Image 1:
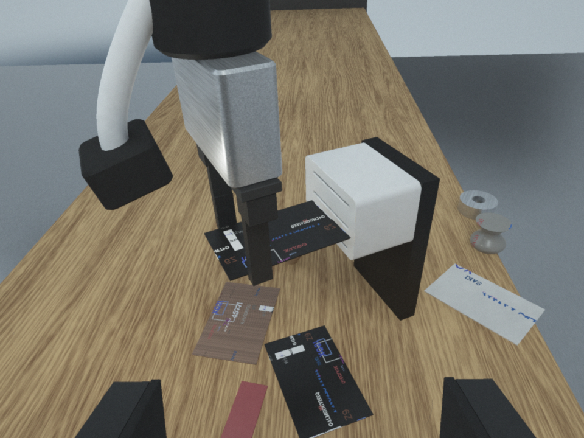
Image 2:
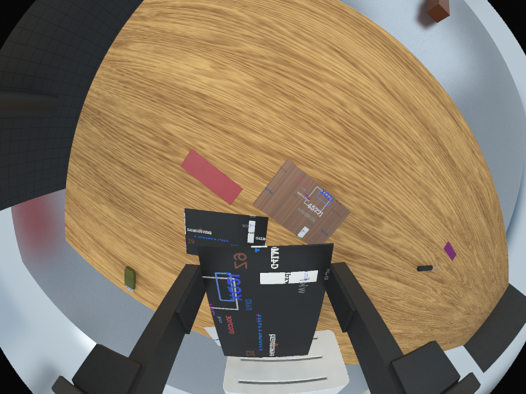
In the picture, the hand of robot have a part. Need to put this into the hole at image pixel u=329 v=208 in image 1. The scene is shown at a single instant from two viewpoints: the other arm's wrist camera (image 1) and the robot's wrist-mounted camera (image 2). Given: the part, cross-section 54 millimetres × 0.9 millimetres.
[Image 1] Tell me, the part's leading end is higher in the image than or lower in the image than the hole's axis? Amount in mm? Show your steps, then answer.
Tip at (330, 217), hole at (329, 208)
Gap along the axis ≈ 5.0 mm
Pushed straight in, it lands at (336, 216)
Its miss has a component of 9.0 px down in the image
Scale that way ≈ 1.37 px/mm
Offset = 9.0 / 1.37 = 6.6 mm
So: Lower, 6.6 mm
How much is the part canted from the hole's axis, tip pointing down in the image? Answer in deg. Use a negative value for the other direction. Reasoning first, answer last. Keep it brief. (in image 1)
Tip at (330, 217)
50 mm back along its center line: (266, 238)
If it were straight, that would be at (265, 236)
The difference has a component of 2.6 px down in the image
At about 1.47 px/mm, that's 2.6 / 1.47 = 1.8 mm
Its rear end leans asin(1.8 / 50) = 2° that way, so its tip points up in the image
So: -2
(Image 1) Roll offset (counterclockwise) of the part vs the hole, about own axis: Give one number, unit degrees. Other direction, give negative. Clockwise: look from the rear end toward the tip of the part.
0
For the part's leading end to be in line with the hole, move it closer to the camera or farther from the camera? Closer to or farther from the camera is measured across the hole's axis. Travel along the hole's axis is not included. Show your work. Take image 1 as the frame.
Image 1: tip at (330, 217), hole at (329, 208)
Image 2: tip at (266, 357), hole at (282, 360)
Let g be the gap along the axis, d the offset away from image 1's camera, and s the offset downward in image 1
s ≈ 6.6 mm
In image 1 it looks 1.1 mm out along the axis: 0.92 g + 0.39 d = 1.1
In image 2 it looks -10.5 mm across the axis (right is positive): 0.6 d - 0.8 s = -10.5
Solving: g = 4.9 mm, d = -8.7 mm
So: Farther
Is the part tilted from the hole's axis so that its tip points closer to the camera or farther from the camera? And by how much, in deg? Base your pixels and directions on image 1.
Farther, 2°
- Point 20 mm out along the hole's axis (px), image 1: (305, 215)
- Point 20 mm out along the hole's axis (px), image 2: (285, 346)
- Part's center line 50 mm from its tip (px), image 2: (265, 310)
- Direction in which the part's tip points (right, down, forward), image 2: [0.02, 0.97, 0.23]
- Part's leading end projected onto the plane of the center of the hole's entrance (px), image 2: (265, 360)
